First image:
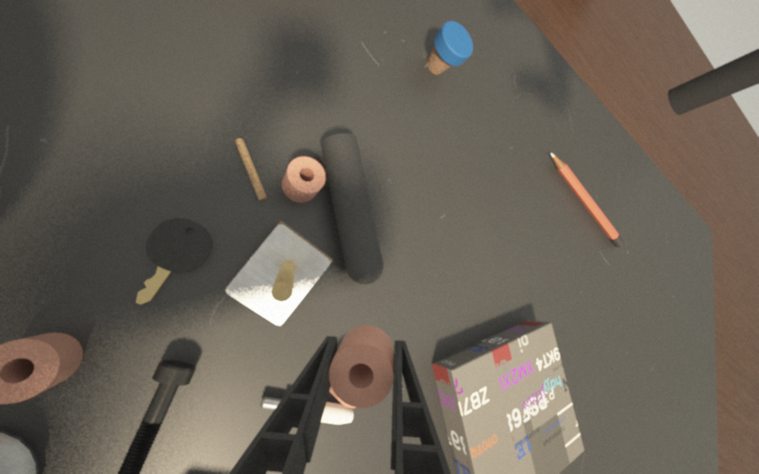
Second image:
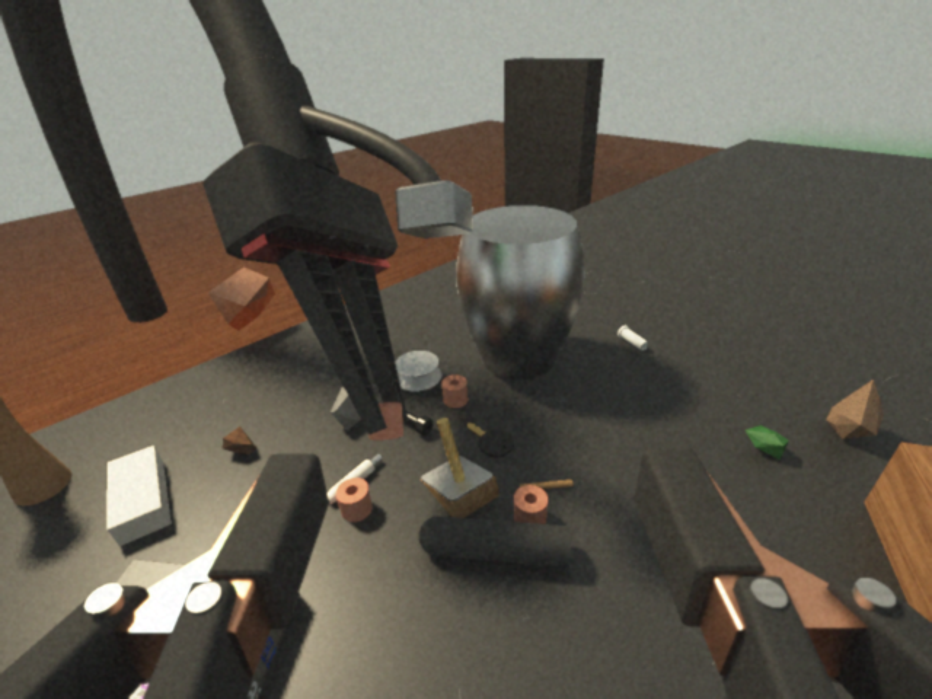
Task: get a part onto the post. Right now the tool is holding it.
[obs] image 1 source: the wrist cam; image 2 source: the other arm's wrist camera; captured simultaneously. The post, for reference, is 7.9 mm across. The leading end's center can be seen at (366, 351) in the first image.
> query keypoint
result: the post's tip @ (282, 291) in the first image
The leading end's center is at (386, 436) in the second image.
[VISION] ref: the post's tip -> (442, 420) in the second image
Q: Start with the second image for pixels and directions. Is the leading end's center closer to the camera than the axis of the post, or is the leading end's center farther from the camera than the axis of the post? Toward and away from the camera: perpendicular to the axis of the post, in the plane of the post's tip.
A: Closer

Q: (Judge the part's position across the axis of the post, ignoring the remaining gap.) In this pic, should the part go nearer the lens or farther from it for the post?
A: Farther

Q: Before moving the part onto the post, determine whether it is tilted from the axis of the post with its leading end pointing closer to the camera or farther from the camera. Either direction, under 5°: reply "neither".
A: Closer

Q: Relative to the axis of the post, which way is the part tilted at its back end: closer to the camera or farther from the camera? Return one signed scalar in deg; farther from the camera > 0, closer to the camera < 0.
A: 12

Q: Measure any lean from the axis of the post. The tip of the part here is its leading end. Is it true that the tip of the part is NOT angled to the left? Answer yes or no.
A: no

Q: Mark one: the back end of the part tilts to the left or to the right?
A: right
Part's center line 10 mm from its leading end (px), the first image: (364, 362)
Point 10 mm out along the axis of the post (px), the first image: (279, 300)
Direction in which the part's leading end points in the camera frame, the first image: [0.06, -0.02, 1.00]
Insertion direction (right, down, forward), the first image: [-0.25, -0.11, 0.96]
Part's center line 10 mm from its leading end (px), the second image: (385, 420)
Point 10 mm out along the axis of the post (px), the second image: (438, 407)
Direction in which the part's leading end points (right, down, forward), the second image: [0.06, 1.00, 0.03]
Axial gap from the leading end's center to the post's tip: 9 mm
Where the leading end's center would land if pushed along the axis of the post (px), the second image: (390, 448)
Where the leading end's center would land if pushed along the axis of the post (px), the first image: (362, 341)

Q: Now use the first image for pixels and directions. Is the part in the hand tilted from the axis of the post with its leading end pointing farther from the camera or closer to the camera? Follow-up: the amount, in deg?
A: 8° farther
